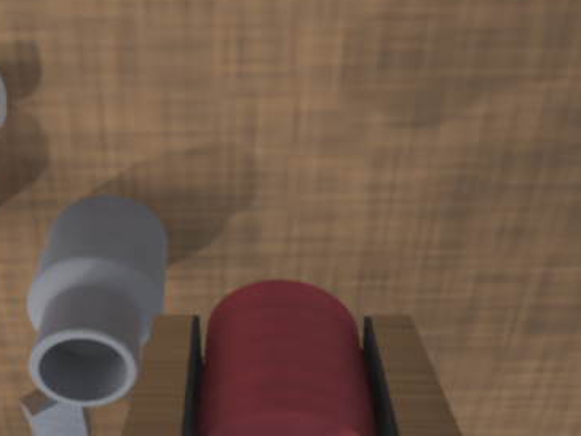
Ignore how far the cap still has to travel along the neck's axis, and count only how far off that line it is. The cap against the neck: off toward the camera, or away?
toward the camera

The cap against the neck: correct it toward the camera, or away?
away

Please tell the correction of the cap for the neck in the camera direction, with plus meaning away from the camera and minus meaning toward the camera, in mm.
+28 mm

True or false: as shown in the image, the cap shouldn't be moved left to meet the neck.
False

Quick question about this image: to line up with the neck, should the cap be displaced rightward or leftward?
It should be displaced leftward.

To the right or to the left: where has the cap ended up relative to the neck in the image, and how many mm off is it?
To the right, 45 mm

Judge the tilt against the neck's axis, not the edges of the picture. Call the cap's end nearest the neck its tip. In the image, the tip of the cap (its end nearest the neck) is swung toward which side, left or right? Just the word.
right

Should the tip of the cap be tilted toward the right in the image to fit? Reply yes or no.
no

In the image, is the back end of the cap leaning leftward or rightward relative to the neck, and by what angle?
Leftward, 6.5°
